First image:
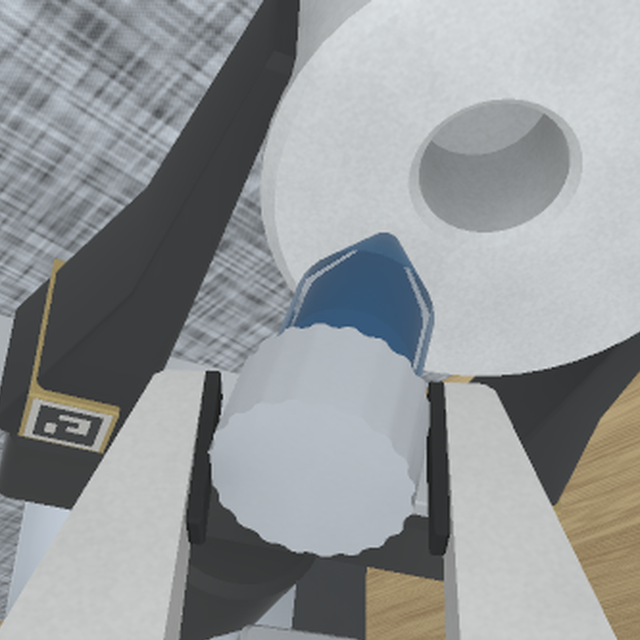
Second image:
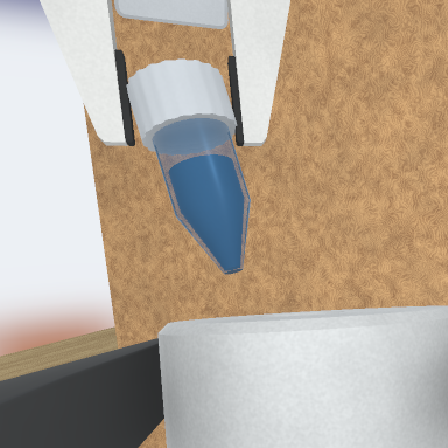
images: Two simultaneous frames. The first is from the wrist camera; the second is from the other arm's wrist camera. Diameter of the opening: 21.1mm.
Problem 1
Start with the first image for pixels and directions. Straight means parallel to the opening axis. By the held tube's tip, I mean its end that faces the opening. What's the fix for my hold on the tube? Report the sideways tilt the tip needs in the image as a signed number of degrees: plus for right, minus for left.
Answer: -10°
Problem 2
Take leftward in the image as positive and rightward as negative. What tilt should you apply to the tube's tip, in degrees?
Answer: 10°
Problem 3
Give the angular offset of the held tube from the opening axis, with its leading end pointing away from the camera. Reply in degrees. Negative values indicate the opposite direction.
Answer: 10
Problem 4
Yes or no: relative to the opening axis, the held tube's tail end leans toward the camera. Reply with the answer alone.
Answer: Yes
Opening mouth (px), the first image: [494, 178]
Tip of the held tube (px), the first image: [384, 246]
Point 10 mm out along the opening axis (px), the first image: [502, 223]
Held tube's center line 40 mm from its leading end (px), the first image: [323, 438]
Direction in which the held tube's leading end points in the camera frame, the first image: [0.21, -0.70, 0.68]
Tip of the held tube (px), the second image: [233, 271]
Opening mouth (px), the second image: [299, 314]
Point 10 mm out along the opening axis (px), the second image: [297, 275]
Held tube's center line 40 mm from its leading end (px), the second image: [184, 113]
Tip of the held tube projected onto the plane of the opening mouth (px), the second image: [236, 318]
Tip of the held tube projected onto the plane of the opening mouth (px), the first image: [381, 194]
